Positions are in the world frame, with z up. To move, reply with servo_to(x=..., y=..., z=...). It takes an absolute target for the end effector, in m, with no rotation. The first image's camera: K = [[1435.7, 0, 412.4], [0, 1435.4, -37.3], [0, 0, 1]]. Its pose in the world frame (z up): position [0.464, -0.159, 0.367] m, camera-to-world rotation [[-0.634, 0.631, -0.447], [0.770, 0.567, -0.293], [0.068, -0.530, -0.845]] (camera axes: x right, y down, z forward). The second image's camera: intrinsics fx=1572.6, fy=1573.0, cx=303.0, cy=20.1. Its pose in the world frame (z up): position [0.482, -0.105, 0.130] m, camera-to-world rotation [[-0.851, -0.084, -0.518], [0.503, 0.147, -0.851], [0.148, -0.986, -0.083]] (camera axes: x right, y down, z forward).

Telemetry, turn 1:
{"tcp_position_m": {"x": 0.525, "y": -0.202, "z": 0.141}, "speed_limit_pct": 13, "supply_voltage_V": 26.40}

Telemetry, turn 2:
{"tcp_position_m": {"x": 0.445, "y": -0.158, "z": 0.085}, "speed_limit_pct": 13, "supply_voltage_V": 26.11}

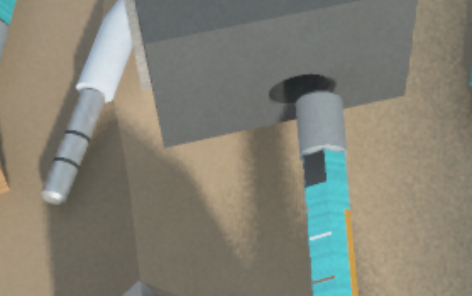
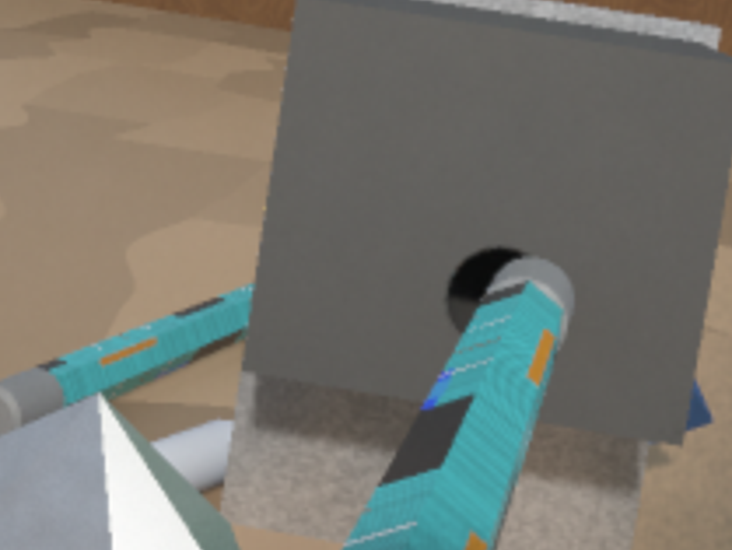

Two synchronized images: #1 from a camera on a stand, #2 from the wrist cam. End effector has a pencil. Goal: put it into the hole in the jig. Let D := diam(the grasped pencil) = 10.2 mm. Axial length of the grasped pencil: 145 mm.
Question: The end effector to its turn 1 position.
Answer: servo_to(x=0.525, y=-0.202, z=0.141)

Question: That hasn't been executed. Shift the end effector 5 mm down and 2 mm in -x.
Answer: servo_to(x=0.443, y=-0.158, z=0.080)
